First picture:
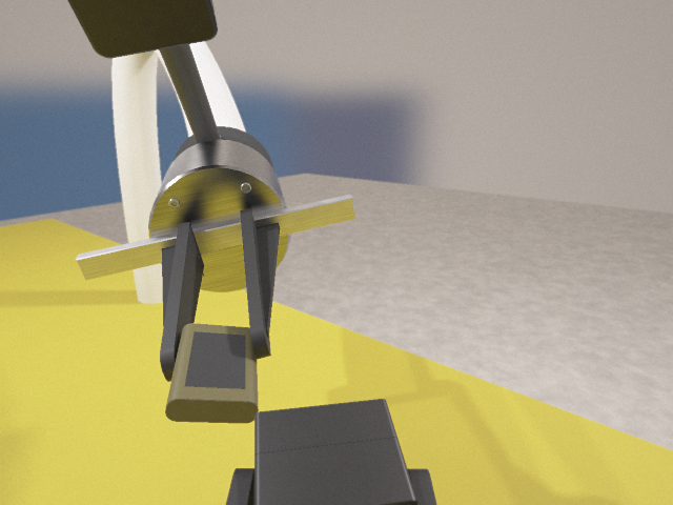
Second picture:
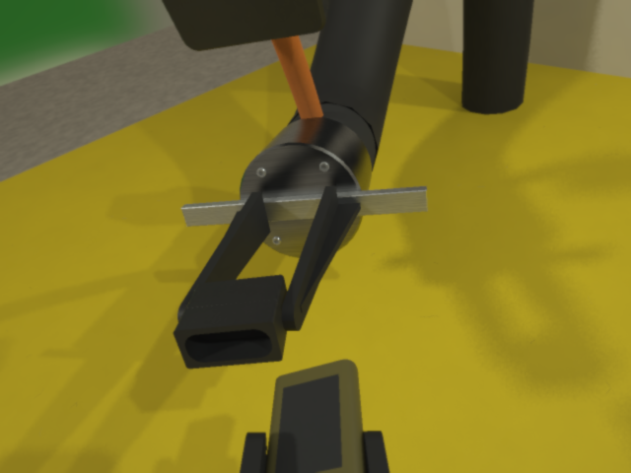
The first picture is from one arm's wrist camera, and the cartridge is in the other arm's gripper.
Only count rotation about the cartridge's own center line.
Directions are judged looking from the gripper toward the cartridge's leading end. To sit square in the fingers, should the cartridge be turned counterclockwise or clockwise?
clockwise
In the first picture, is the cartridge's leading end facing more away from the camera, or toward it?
toward
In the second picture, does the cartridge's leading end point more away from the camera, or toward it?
away
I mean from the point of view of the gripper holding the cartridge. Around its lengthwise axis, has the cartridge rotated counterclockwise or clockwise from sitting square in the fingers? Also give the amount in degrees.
counterclockwise, 21 degrees
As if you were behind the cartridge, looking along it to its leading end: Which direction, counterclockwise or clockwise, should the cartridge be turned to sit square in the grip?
clockwise
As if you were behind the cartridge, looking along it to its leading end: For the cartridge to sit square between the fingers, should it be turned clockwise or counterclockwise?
clockwise
